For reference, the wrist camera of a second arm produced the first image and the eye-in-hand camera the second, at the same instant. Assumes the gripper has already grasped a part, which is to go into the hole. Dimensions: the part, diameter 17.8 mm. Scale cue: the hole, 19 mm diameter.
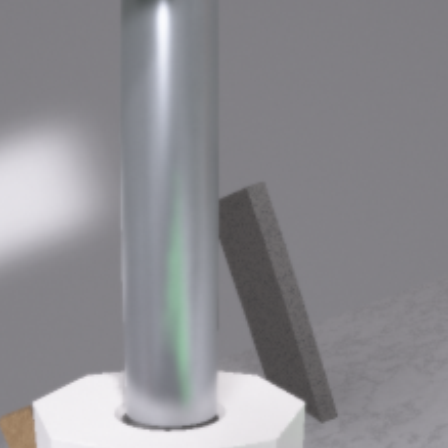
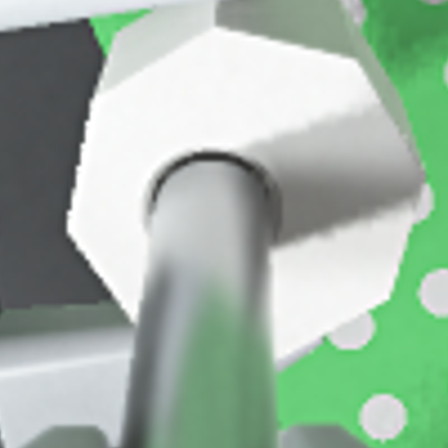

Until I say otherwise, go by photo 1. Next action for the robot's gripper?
It's lined up and straight, so push it straight in.
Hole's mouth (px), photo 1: (169, 411)
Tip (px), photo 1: (171, 410)
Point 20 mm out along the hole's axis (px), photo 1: (168, 309)
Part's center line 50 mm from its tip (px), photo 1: (169, 146)
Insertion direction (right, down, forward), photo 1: [0.00, 0.96, 0.28]
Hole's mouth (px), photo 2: (212, 212)
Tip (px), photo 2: (211, 214)
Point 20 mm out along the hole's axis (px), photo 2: (209, 266)
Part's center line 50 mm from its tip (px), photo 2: (203, 372)
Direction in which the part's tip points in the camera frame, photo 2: [-0.02, -0.42, 0.91]
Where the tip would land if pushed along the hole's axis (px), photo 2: (211, 214)
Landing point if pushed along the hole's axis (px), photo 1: (171, 411)
